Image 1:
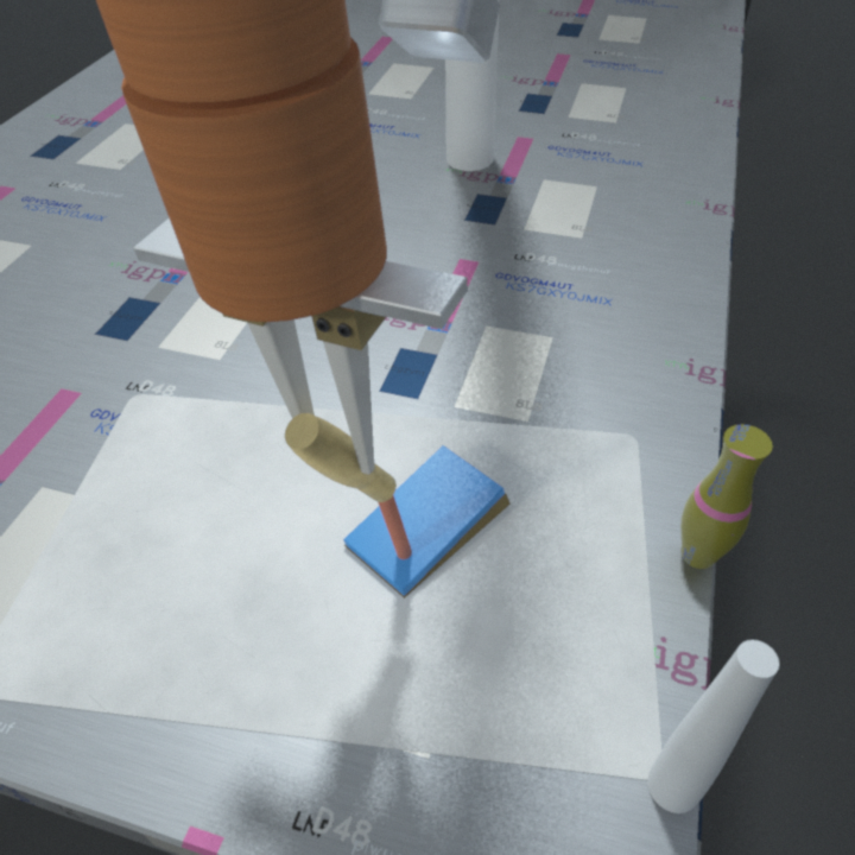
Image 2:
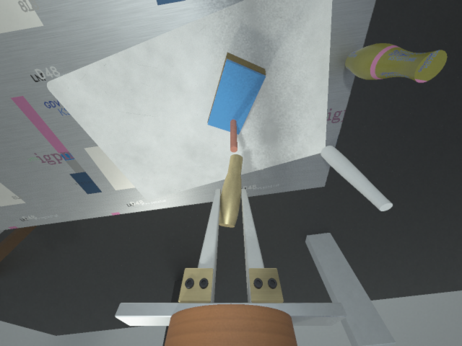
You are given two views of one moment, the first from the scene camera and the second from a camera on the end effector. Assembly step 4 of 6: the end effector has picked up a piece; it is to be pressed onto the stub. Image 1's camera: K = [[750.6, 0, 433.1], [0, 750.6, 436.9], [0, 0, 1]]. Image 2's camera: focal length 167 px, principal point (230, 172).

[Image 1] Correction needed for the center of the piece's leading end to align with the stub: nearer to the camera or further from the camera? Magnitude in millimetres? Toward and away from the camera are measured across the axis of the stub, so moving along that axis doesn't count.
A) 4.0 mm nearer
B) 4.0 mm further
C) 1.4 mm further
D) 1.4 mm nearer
B
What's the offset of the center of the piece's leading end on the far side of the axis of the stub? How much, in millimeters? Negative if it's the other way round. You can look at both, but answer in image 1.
-4.0
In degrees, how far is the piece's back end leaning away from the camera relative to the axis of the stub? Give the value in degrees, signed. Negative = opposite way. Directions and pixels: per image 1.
-8
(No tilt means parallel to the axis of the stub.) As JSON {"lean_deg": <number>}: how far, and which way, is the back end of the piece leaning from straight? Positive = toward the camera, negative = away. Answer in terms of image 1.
{"lean_deg": 8}
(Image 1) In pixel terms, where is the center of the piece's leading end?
(382, 487)
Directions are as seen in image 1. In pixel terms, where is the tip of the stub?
(383, 493)
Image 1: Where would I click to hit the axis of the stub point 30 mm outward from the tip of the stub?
(371, 459)
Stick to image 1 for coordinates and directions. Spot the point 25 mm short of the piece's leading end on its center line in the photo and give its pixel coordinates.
(358, 471)
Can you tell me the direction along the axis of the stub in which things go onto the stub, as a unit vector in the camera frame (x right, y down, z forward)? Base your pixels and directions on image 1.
[0.13, 0.58, 0.80]
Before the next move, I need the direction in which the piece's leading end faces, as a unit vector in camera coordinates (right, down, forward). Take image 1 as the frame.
[0.37, 0.35, 0.86]
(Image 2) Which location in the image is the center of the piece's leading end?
(236, 157)
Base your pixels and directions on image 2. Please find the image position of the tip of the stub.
(233, 149)
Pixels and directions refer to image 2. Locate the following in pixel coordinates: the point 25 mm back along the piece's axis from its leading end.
(233, 177)
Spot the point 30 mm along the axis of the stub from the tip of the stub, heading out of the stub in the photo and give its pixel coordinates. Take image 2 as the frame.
(234, 167)
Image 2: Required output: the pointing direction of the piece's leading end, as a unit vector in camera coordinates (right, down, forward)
[0.14, -0.88, 0.45]
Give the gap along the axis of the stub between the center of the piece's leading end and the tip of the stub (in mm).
11.0
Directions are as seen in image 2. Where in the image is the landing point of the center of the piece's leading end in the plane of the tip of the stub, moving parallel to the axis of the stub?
(236, 151)
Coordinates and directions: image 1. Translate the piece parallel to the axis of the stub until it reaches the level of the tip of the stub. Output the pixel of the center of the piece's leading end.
(387, 499)
